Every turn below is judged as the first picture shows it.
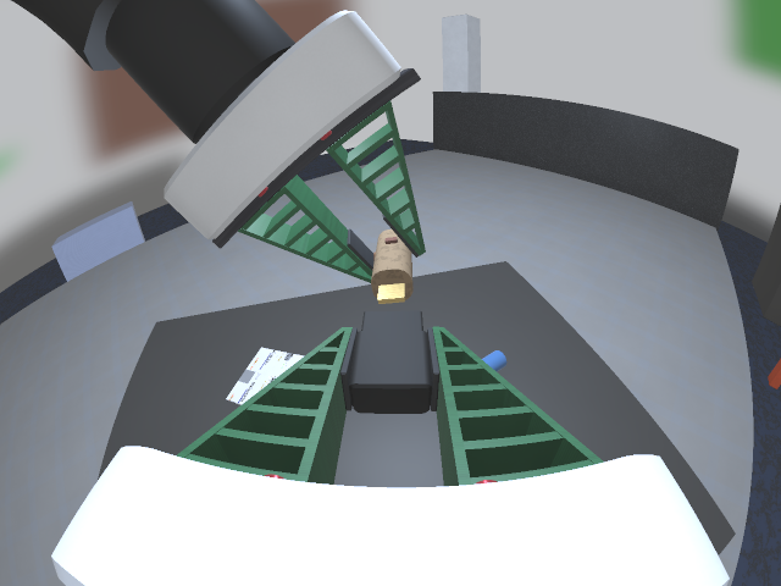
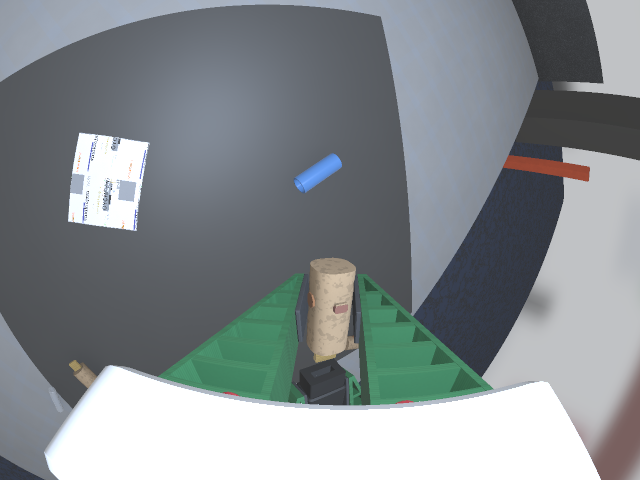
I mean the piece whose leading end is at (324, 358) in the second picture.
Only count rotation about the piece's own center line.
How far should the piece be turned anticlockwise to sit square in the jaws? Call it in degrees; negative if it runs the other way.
29
